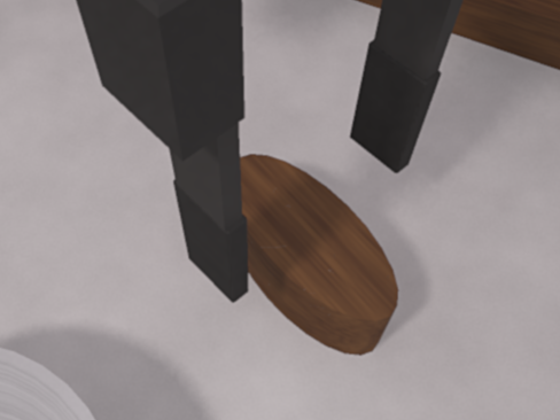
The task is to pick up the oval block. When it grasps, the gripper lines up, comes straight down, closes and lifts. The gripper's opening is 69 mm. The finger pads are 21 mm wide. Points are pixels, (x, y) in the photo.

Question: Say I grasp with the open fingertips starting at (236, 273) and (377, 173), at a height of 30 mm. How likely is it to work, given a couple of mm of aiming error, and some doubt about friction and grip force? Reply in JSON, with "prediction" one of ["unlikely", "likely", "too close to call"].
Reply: {"prediction": "too close to call"}
